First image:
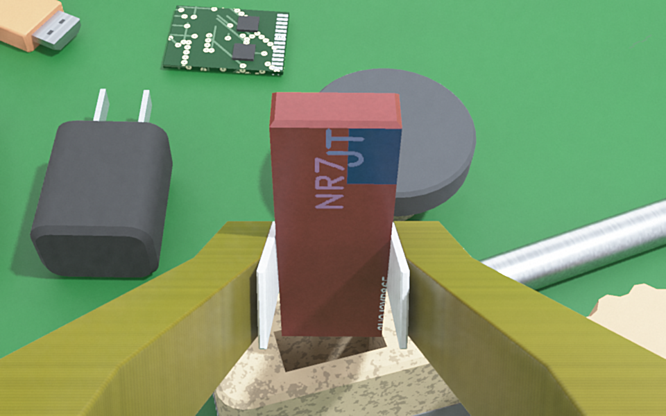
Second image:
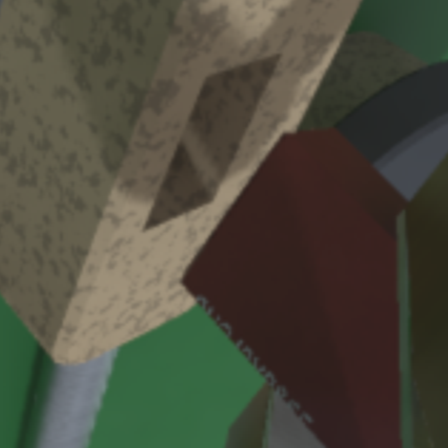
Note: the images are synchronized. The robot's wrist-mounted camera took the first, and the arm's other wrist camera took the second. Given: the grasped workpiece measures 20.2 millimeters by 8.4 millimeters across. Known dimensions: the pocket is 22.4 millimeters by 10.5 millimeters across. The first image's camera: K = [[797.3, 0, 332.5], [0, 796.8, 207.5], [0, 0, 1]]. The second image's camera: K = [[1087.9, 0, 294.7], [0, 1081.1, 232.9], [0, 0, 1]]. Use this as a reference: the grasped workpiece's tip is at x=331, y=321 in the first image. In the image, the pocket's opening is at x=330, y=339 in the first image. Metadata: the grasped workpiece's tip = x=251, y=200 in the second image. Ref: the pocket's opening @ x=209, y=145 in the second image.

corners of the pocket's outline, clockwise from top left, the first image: x=273, y=331, x=371, y=308, x=387, y=346, x=285, y=372
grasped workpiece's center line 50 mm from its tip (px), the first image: x=335, y=139
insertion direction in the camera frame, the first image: [-0.01, 0.69, 0.72]
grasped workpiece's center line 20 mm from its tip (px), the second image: x=387, y=345
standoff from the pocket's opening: 7.8 mm
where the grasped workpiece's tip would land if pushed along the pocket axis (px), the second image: x=202, y=148
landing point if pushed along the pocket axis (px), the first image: x=331, y=343

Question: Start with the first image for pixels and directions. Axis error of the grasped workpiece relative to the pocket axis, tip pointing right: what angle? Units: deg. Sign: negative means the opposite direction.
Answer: 0

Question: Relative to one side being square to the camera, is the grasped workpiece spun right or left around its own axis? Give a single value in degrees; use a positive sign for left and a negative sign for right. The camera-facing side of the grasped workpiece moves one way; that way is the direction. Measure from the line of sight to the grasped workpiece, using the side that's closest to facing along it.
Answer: -1

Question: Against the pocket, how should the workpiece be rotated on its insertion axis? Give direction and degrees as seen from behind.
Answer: Anticlockwise 17°

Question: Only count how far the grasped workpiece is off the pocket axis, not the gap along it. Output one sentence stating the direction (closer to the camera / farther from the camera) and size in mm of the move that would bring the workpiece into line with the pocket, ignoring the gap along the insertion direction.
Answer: Move it 1.0 mm farther from the camera.

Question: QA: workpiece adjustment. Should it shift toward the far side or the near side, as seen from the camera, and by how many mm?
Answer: Far side, 1.0 mm
